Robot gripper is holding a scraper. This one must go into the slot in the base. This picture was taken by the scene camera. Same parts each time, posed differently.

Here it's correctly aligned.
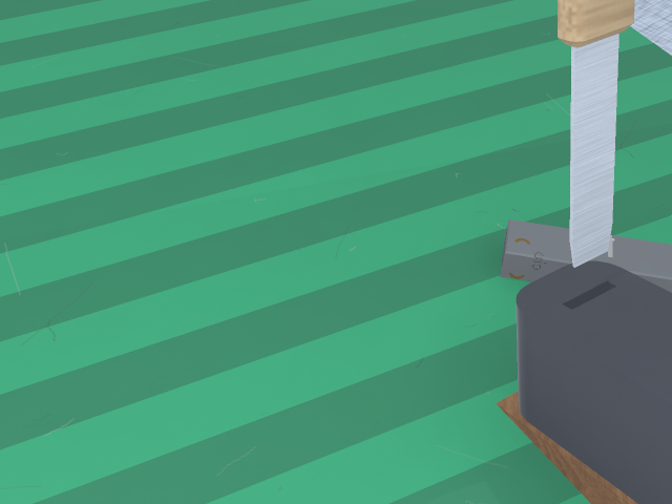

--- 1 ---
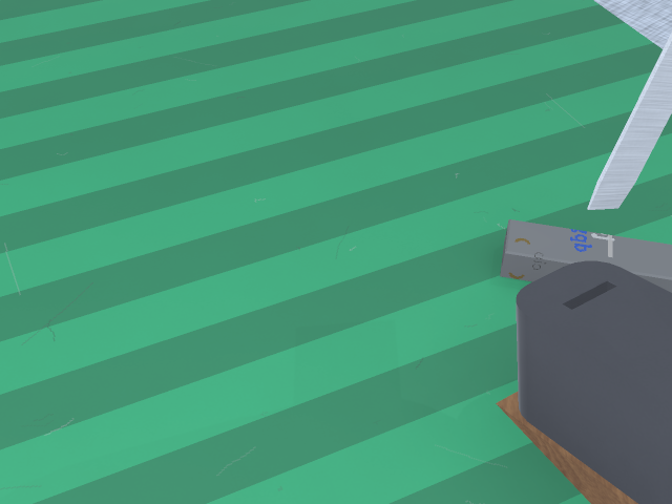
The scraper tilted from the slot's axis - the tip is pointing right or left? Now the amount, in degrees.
23.0 degrees left
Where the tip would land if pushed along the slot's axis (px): (600, 281)

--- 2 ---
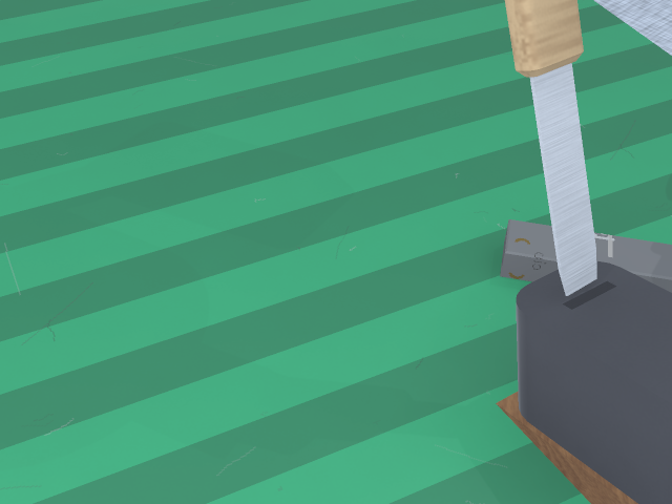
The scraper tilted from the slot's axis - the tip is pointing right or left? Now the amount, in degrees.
7.9 degrees right
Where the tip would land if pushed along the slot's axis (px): (581, 293)
